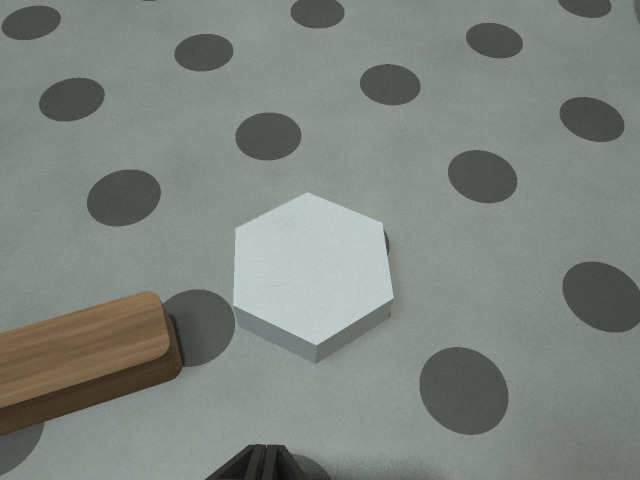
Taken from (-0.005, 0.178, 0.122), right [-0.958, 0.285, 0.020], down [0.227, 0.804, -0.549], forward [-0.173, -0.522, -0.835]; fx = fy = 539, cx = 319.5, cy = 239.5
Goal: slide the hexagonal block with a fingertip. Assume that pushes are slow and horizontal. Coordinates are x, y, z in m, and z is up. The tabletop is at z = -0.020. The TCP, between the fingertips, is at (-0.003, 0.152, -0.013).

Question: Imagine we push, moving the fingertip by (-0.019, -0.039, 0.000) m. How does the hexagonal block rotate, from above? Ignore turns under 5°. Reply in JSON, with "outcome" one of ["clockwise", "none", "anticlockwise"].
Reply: {"outcome": "none"}

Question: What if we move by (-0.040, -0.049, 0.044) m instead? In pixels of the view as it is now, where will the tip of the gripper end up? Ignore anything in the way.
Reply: (375, 156)

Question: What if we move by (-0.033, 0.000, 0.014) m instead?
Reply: (409, 410)
